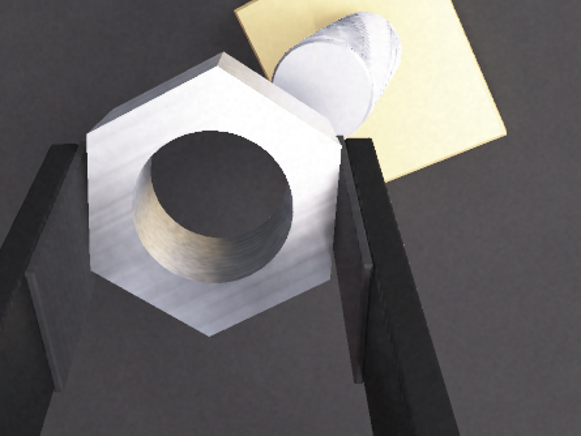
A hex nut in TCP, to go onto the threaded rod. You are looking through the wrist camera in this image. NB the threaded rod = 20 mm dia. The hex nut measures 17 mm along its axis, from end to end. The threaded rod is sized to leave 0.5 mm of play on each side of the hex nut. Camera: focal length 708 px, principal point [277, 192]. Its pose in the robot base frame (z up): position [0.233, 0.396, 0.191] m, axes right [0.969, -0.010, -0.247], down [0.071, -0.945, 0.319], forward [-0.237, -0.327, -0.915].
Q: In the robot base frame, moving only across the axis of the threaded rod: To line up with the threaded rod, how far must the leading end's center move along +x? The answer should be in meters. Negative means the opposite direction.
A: 0.0101
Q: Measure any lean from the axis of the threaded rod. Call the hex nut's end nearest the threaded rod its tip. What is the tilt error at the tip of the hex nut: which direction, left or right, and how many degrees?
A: Left, 16°
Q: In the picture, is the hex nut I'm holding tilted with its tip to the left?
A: Yes
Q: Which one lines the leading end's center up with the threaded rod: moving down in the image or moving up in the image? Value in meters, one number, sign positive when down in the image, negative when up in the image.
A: -0.0076
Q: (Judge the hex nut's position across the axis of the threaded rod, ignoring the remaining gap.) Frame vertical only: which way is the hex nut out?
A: Toward the bottom
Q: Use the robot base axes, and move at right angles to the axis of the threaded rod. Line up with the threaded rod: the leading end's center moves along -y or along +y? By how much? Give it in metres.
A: 0.0075 m +y
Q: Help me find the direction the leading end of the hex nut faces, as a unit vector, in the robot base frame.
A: [-0.27, -0.03, -0.96]
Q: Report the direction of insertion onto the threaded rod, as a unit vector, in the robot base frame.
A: [0.00, 0.00, -1.00]
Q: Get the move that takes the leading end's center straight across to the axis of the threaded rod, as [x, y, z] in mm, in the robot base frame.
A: [10.1, 7.5, 0.0]
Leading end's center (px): [219, 173]
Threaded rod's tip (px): [320, 92]
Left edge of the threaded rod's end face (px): [272, 90]
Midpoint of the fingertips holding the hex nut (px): [216, 191]
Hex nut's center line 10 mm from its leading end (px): [215, 193]
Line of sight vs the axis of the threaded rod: 16°
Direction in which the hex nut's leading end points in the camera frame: [-0.03, -0.30, 0.95]
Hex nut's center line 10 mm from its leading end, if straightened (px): [196, 194]
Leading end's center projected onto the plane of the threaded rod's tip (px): [267, 129]
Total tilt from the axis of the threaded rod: 16°
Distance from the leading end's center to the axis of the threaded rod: 0.0126 m
